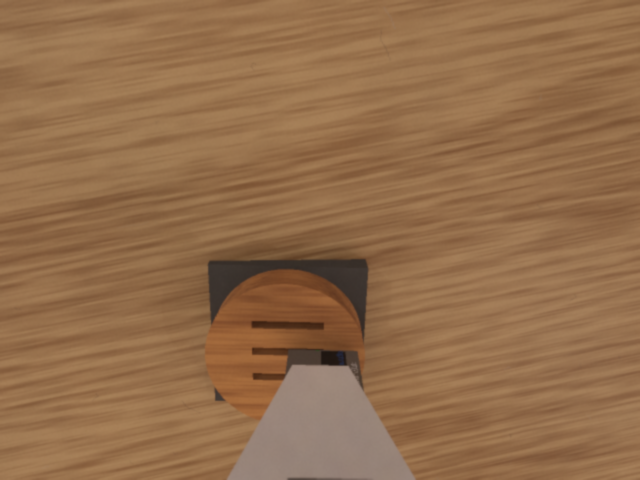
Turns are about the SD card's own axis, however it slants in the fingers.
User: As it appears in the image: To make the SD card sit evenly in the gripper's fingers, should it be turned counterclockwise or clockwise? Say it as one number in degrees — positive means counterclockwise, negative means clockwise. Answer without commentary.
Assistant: 0
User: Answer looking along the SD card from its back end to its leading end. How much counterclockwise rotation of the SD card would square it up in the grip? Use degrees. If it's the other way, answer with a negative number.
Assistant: 0
